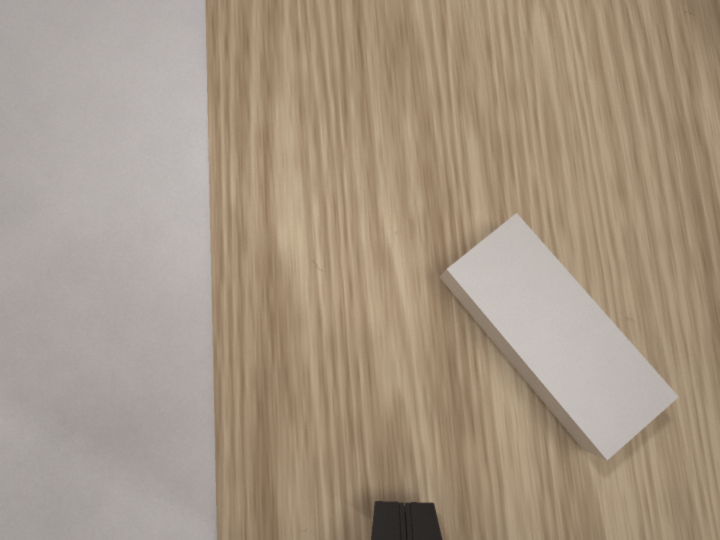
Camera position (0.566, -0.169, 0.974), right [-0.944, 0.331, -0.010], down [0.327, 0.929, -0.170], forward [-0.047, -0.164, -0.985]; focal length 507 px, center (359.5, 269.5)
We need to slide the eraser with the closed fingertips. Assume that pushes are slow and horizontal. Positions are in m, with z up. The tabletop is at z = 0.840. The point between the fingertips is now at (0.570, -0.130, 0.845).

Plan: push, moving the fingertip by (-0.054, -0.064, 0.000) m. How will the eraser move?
It slides, and turns clockwise by about 45° (seen from above).

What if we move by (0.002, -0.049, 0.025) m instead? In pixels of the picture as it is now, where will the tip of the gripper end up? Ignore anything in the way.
(318, 318)

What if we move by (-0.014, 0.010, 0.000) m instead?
(473, 538)

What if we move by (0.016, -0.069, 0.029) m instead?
(220, 244)
